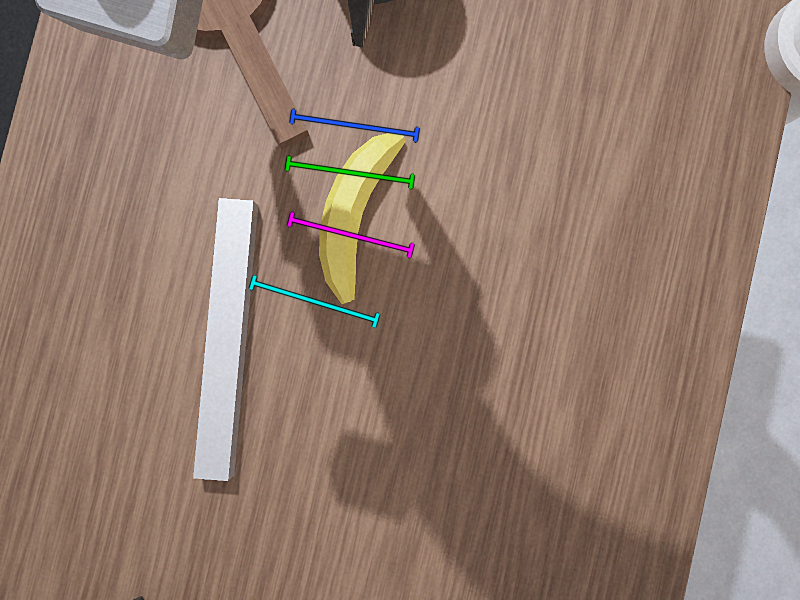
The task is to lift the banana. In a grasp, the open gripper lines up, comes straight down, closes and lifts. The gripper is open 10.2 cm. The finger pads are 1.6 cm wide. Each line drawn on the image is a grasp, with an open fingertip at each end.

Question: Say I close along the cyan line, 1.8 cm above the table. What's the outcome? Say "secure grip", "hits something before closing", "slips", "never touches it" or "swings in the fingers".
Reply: never touches it
